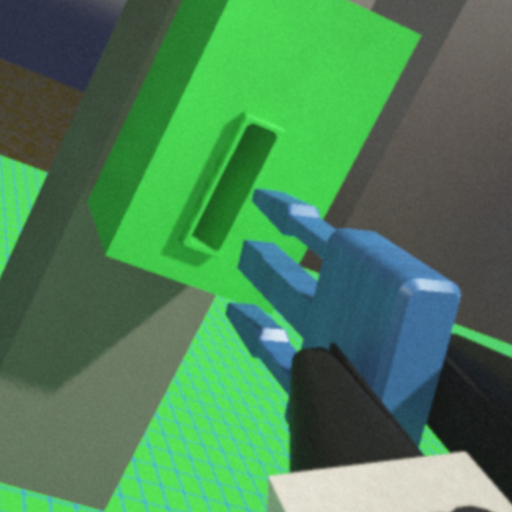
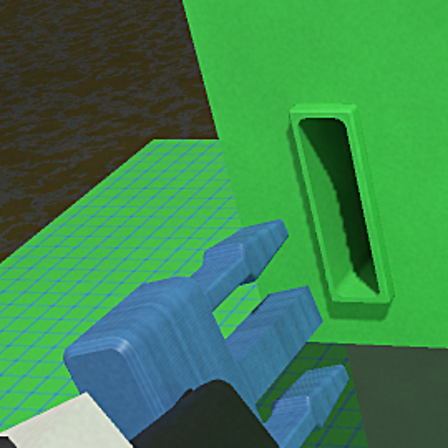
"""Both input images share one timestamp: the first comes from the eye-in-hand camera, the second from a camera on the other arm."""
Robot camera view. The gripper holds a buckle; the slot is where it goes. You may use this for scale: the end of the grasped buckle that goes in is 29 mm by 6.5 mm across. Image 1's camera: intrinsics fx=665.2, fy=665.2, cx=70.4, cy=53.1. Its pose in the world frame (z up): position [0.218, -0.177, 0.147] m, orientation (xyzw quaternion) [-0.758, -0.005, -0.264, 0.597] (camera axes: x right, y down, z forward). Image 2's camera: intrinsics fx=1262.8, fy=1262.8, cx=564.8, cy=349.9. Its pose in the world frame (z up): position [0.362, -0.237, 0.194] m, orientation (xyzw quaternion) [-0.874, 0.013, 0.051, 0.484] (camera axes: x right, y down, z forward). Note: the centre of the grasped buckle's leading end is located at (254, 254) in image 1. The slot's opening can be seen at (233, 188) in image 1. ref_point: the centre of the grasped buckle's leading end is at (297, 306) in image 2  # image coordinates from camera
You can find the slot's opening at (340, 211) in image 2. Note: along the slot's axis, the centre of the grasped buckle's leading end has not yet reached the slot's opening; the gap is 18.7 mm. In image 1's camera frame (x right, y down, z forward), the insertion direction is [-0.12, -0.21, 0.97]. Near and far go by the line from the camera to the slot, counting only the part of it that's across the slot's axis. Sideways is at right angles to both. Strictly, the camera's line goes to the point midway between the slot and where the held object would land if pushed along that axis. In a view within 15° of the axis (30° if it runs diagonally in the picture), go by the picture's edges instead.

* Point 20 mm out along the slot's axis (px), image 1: (270, 232)
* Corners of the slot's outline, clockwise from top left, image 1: (248, 121), (279, 133), (218, 253), (187, 242)
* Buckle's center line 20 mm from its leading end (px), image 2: (237, 373)
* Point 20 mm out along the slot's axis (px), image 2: (285, 275)
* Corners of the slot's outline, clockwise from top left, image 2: (295, 118), (344, 118), (381, 298), (336, 296)
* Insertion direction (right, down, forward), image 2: [0.24, -0.53, 0.81]
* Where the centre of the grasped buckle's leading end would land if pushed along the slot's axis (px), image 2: (347, 244)
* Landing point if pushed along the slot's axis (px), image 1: (221, 211)

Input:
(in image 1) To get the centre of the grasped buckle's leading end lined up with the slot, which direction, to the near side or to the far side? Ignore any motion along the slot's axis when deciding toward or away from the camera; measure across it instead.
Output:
Near side

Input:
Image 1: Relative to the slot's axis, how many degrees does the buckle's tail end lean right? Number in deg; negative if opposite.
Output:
5

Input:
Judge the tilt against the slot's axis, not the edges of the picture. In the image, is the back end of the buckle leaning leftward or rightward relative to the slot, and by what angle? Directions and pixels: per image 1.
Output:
Rightward, 5°

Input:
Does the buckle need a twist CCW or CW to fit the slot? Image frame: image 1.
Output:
It needs a 13° twist CW.

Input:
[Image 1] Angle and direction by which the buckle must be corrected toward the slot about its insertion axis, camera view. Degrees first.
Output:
13° clockwise

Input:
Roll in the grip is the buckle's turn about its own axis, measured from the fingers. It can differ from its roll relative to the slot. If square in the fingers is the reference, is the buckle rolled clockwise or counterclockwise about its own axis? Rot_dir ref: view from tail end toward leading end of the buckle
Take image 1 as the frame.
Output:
Clockwise

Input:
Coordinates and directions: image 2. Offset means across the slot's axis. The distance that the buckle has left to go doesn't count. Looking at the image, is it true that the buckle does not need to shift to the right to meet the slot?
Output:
Yes

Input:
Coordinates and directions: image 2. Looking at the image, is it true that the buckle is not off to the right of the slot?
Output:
No
